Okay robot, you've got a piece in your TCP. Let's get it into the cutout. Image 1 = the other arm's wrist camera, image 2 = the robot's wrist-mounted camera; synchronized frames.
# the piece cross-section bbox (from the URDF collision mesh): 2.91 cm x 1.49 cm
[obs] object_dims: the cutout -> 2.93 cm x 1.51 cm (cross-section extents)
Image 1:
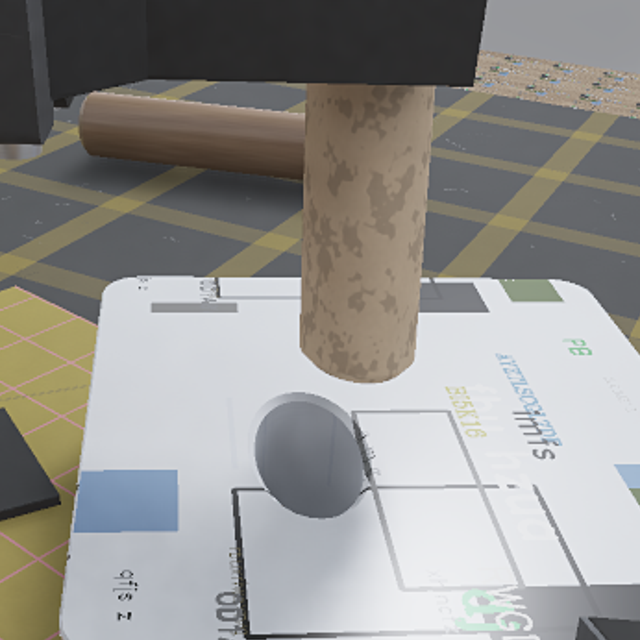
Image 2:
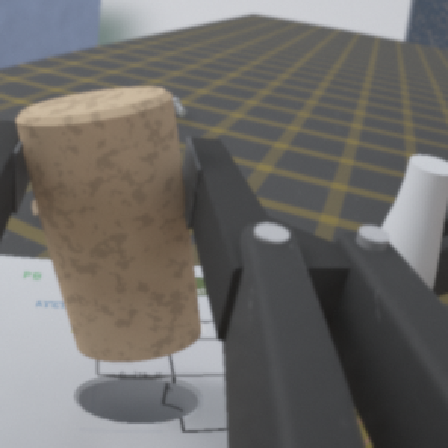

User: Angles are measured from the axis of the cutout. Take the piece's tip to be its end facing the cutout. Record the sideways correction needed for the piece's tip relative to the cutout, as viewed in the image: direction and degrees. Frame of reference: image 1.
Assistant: Left, 3°

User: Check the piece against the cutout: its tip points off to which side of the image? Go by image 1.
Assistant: Right

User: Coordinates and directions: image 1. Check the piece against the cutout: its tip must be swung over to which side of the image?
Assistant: Left

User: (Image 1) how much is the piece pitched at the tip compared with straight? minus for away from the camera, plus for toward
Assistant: +14°

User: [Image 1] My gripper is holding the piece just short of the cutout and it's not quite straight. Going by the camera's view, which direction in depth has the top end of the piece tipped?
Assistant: Away from the camera

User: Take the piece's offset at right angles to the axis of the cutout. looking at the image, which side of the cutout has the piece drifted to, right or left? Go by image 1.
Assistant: right

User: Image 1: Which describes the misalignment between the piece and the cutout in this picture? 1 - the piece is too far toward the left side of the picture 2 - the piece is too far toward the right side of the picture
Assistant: 2

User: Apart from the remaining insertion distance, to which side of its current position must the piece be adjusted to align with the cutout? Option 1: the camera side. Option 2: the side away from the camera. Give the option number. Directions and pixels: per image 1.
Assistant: 1

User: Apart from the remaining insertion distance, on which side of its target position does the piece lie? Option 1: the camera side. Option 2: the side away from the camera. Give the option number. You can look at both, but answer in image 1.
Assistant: 2
